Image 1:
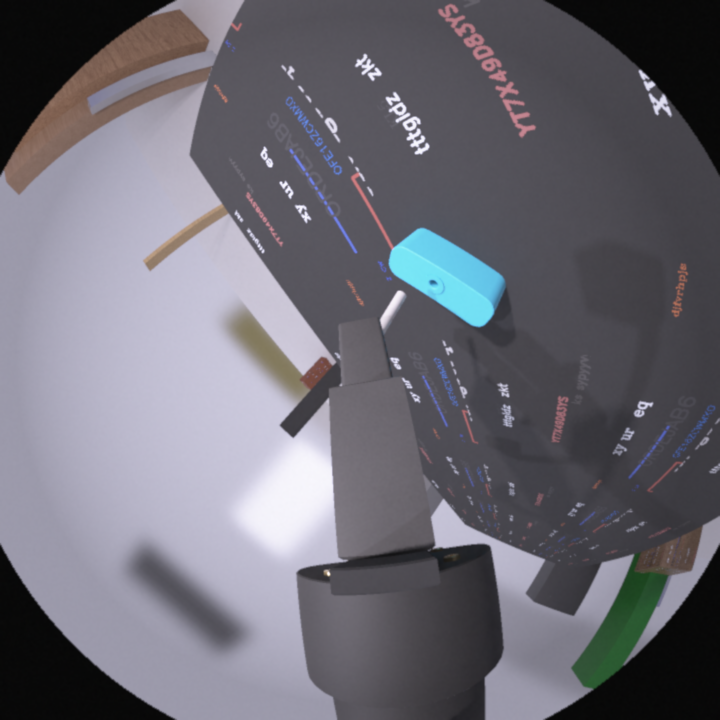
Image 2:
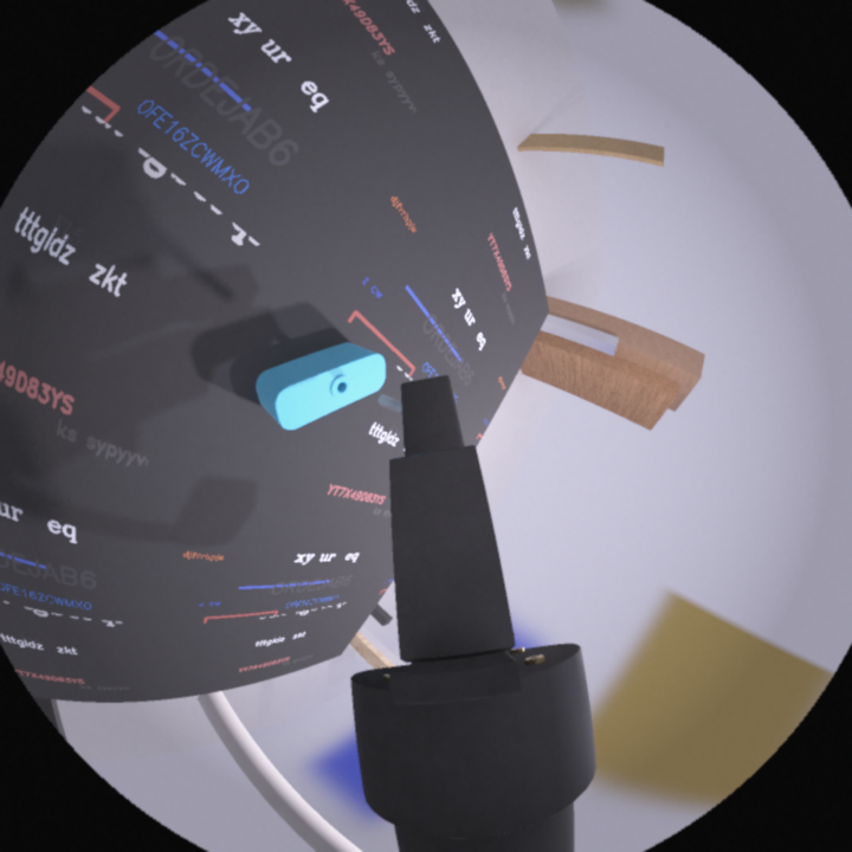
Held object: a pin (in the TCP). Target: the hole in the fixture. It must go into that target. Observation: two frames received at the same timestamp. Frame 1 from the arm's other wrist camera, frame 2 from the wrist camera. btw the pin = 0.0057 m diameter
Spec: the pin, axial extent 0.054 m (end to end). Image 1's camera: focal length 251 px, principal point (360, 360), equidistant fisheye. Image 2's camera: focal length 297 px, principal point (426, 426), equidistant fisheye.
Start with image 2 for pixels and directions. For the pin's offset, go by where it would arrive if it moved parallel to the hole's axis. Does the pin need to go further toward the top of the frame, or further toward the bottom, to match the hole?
Further toward the bottom
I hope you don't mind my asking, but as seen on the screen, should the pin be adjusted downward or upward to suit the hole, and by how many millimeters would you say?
Downward, 4.8 mm
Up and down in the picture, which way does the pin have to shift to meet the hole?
Down
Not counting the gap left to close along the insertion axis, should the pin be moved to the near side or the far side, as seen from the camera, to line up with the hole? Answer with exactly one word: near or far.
near
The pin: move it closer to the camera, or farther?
Closer
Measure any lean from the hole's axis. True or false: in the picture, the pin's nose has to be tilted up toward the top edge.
True
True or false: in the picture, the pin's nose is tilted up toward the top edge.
False
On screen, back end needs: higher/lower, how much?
Lower, 4°
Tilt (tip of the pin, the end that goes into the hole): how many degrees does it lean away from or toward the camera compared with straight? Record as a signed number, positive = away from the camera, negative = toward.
13°
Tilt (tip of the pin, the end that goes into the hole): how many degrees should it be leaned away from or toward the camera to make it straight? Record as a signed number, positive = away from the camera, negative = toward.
-13°
